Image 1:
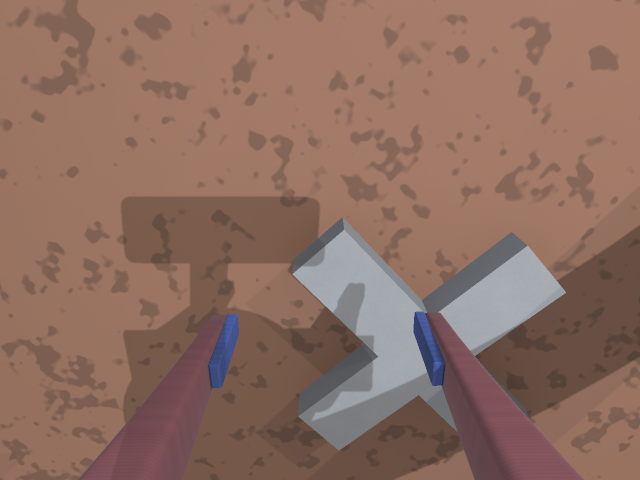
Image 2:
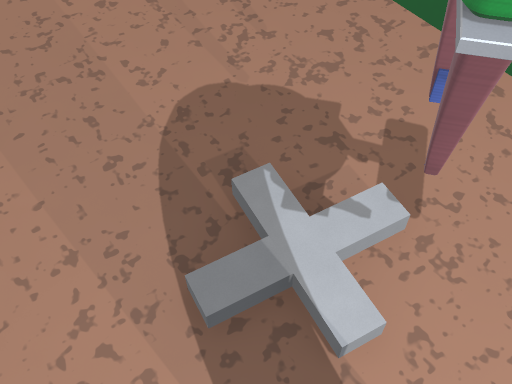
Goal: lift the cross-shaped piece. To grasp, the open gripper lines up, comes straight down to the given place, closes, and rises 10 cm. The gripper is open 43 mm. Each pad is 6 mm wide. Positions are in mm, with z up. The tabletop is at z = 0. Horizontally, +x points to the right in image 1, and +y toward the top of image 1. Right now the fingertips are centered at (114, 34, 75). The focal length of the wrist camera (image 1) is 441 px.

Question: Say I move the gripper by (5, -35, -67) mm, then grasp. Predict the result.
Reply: A finger hits the cross-shaped piece on the way in.

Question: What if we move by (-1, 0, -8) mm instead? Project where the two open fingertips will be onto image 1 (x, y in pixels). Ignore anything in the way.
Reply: (238, 307) and (402, 305)

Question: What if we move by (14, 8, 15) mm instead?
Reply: (291, 327) and (498, 324)

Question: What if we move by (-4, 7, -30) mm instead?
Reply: (240, 250) and (381, 248)
